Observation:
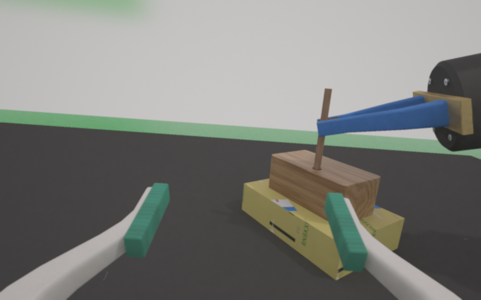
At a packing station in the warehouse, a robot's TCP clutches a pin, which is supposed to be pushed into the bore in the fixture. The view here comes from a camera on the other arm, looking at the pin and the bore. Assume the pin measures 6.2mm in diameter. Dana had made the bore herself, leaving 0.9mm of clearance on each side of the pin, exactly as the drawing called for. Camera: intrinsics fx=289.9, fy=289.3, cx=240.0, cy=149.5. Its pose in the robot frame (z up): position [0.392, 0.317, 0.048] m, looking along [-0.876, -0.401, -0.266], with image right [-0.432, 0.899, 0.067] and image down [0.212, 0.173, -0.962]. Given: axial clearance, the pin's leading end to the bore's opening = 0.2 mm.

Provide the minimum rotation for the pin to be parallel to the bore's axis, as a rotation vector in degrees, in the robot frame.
[0, 0, 0]
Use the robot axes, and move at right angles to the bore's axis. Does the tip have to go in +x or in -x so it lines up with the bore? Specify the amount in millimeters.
Unclear from this view: somewhere between 6.0 mm -x and 6.0 mm +x. I'd look again from closer, or from another side.
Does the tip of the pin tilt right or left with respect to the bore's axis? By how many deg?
0°
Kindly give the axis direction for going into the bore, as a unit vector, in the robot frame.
[0.00, 0.00, -1.00]
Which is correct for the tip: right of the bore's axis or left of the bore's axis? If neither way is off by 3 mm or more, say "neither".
neither
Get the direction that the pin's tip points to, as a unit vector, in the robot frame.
[0.00, 0.00, -1.00]
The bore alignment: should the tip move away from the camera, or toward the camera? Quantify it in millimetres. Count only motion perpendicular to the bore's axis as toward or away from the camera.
Hard to tell from this view: somewhere between 8.0 mm toward and 5.0 mm away. I'd look again from closer, or from another side.
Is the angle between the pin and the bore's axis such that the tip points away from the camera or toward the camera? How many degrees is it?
0°
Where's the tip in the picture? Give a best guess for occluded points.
(316, 168)
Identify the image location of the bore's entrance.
(316, 168)
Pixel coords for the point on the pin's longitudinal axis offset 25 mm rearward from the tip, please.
(320, 141)
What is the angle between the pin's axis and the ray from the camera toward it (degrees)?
73°
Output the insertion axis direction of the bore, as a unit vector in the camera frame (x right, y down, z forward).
[-0.07, 0.96, 0.27]
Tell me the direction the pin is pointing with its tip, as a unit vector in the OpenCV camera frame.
[-0.07, 0.96, 0.27]
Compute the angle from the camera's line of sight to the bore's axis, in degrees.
73°
